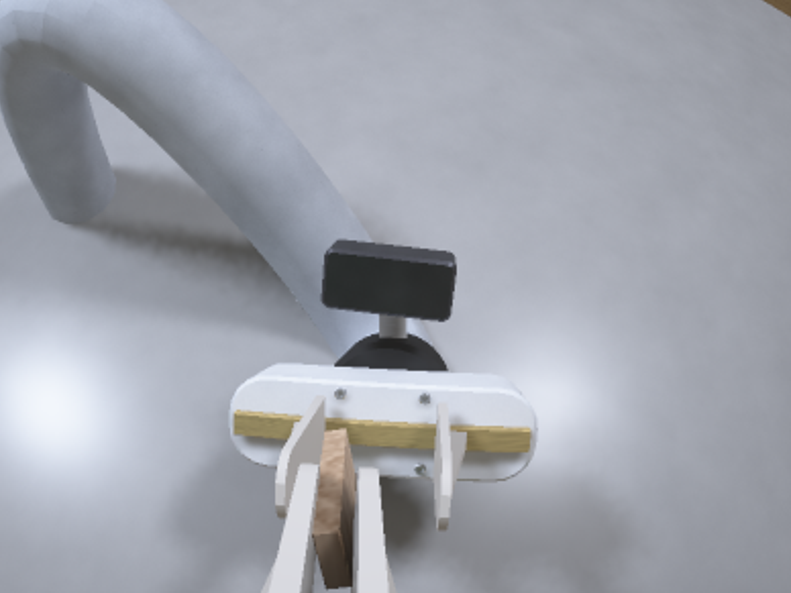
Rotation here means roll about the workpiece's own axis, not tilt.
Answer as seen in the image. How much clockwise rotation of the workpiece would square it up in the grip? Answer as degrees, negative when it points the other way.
13
